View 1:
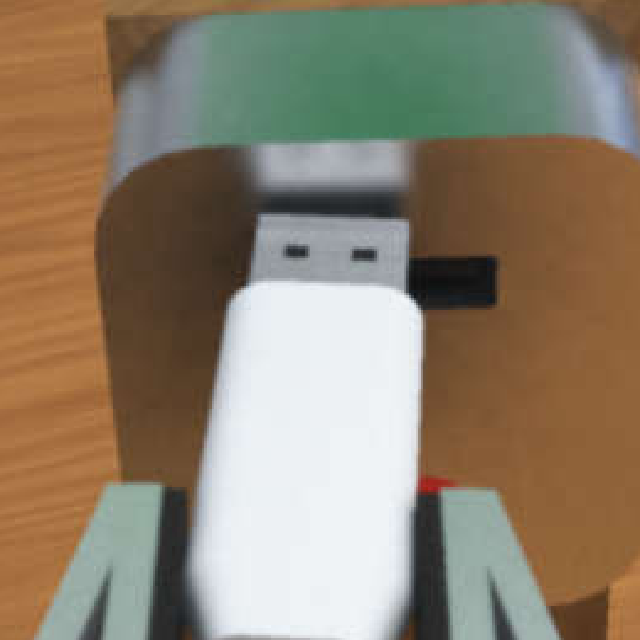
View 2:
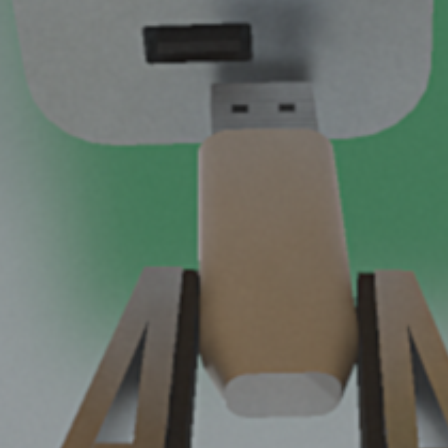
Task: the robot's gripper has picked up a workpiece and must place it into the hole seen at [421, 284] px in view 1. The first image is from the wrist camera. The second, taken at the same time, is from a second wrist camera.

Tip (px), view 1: (333, 238)
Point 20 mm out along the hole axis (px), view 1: (430, 430)
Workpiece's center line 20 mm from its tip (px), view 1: (318, 384)
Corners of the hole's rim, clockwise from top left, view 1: (343, 260), (498, 255), (497, 308), (345, 312)
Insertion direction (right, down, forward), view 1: [0.02, -0.62, 0.78]
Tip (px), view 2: (261, 98)
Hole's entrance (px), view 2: (197, 43)
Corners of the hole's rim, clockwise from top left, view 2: (141, 25), (251, 21), (253, 61), (145, 64)
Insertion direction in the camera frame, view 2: [0.02, -0.62, 0.78]
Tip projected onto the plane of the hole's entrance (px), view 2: (261, 87)
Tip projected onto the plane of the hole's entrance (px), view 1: (333, 223)
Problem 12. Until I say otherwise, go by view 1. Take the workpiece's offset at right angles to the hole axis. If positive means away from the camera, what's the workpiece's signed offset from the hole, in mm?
-6.3 mm
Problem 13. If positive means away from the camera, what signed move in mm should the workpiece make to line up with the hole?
+6.3 mm
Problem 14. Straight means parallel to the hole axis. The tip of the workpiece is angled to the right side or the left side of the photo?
It is angled to the right side.
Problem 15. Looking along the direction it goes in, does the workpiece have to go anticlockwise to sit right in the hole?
Yes
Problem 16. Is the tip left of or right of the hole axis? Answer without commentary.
Left
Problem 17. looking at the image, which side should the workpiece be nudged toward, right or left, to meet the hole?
right
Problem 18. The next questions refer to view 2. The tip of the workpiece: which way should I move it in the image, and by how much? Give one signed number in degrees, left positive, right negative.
-3°
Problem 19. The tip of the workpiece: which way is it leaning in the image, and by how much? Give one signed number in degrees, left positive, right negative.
3°
